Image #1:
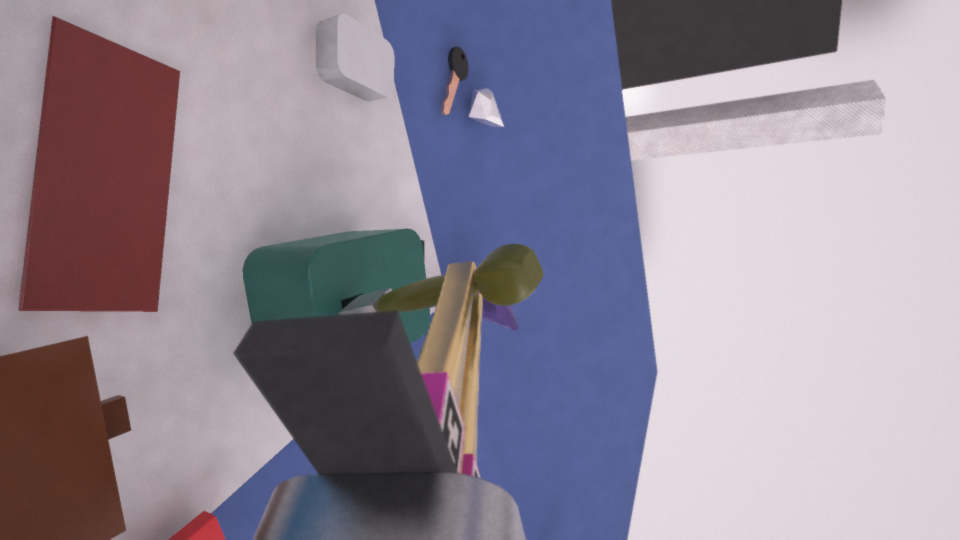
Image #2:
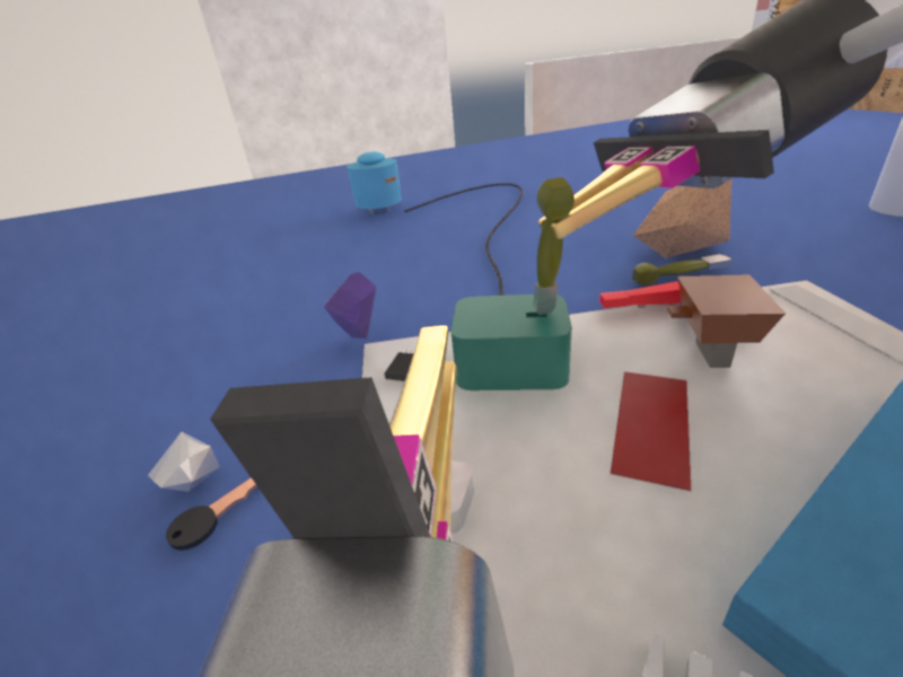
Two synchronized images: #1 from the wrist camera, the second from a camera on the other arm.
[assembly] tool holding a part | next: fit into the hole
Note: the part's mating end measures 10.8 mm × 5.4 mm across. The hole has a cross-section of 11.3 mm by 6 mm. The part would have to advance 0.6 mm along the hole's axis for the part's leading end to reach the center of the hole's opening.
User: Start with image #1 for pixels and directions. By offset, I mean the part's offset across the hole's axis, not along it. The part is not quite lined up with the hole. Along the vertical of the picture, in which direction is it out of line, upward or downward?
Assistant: Downward

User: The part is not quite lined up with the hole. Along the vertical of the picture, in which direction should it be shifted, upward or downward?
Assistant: Upward

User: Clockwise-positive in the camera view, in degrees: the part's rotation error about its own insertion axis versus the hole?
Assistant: -18°

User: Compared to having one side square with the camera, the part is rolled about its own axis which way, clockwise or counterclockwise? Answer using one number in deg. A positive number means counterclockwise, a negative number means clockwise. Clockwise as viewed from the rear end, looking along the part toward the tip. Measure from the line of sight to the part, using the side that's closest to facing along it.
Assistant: 24

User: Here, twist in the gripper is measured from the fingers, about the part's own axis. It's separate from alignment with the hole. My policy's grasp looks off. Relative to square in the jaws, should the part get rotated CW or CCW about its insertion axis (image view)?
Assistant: CCW

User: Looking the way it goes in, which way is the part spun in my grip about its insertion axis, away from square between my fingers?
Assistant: Clockwise

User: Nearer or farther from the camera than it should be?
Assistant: nearer

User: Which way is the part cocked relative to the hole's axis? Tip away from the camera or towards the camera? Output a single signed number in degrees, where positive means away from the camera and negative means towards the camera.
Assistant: 7
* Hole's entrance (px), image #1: (353, 304)
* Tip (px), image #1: (347, 311)
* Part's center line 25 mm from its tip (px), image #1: (396, 300)
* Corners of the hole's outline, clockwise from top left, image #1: (341, 300), (363, 292), (365, 308), (343, 316)
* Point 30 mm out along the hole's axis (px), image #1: (420, 308)
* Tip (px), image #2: (543, 312)
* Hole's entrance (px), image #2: (536, 314)
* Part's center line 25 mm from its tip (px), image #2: (547, 276)
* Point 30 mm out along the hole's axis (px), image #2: (536, 264)
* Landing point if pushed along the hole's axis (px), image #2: (543, 313)
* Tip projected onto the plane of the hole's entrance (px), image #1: (345, 311)

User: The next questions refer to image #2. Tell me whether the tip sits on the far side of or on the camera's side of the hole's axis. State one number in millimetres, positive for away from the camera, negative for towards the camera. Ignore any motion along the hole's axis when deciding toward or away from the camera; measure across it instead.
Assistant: 2
